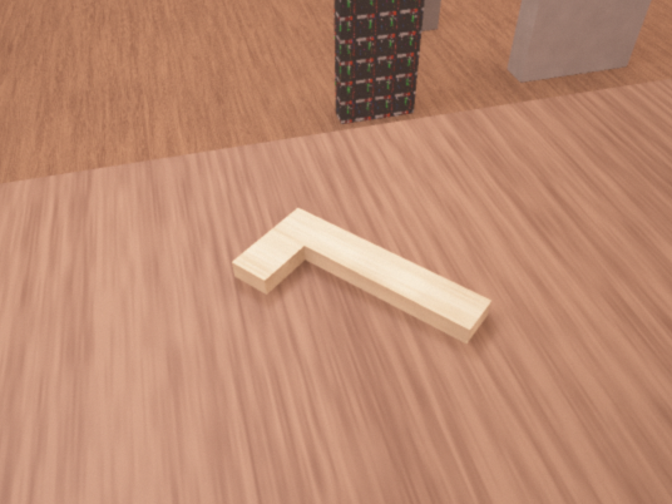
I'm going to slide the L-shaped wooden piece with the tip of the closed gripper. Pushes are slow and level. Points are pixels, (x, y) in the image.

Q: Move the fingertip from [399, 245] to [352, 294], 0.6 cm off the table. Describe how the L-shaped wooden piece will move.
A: It slides, and turns clockwise by about 35° (seen from above).
